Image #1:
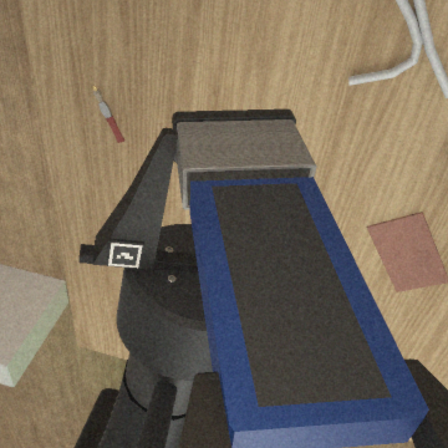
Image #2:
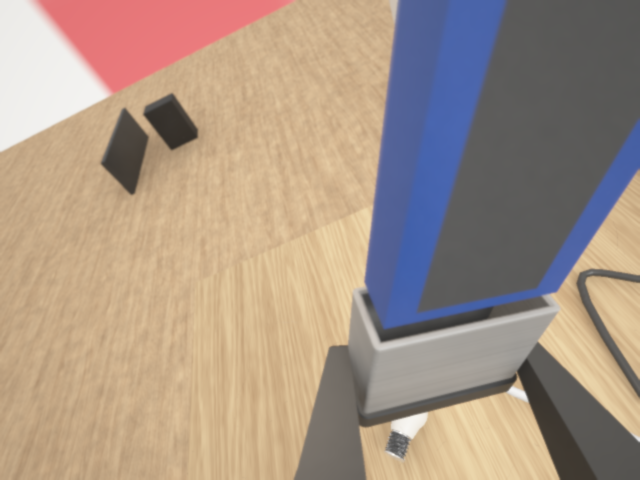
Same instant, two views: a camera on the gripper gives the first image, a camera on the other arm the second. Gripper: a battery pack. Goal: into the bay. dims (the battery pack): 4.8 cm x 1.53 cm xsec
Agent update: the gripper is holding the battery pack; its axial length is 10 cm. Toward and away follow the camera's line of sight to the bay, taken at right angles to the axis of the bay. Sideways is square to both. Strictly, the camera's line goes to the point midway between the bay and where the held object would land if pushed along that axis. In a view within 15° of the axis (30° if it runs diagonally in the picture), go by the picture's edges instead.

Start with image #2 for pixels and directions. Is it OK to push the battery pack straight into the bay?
Yes. It's lined up and straight, so push it straight in.
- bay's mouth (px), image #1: [248, 188]
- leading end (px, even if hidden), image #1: [250, 193]
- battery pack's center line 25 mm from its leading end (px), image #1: [262, 234]
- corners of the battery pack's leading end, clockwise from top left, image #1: [193, 182], [309, 177], [303, 203], [192, 208]
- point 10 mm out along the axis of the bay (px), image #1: [253, 203]
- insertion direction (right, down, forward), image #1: [-0.09, -0.66, 0.74]
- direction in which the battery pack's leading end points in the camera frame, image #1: [-0.09, -0.66, 0.74]
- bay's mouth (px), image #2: [454, 298]
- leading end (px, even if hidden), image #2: [458, 290]
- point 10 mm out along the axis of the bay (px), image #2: [464, 273]
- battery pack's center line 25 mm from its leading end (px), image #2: [485, 218]
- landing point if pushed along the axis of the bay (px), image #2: [454, 298]
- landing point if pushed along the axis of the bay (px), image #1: [248, 188]

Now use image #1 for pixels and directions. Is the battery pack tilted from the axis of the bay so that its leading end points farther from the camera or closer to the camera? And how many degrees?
0°
